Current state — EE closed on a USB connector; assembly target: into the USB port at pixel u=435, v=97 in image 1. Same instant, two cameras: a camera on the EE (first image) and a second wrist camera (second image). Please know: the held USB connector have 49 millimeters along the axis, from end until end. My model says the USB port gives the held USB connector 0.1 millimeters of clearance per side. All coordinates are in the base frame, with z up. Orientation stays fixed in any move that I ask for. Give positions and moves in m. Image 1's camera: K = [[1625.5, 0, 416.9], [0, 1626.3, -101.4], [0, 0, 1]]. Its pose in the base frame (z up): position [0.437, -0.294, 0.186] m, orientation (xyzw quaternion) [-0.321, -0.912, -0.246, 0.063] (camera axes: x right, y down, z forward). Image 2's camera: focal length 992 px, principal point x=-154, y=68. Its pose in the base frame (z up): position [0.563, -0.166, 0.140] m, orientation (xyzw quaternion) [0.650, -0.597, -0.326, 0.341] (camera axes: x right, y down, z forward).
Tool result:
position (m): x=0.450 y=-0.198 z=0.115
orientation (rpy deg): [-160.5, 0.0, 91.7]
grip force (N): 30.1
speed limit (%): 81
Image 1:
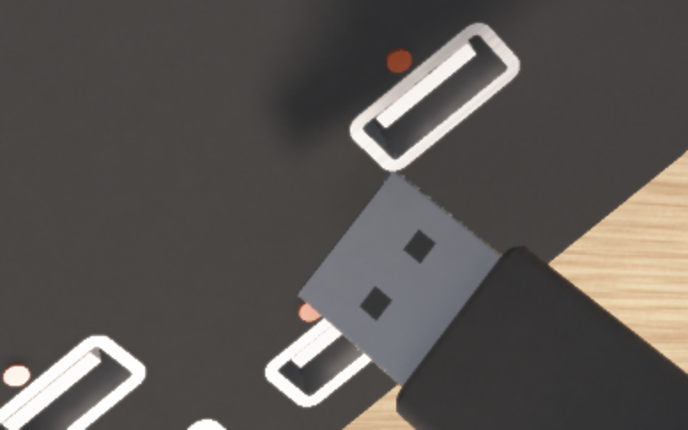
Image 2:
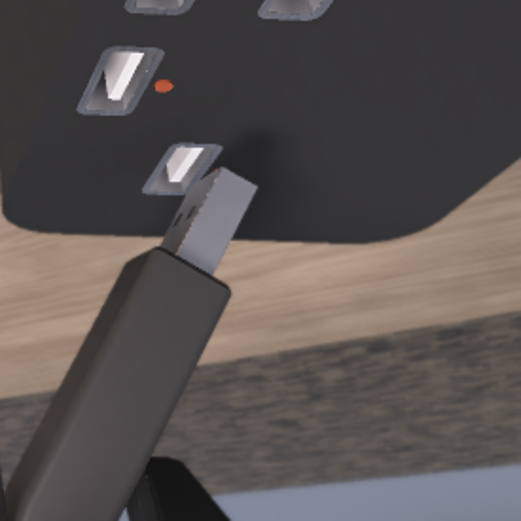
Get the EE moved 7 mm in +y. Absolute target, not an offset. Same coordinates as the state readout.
x=0.450 y=-0.191 z=0.115
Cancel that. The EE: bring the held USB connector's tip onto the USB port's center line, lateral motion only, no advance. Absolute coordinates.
x=0.439 y=-0.198 z=0.115
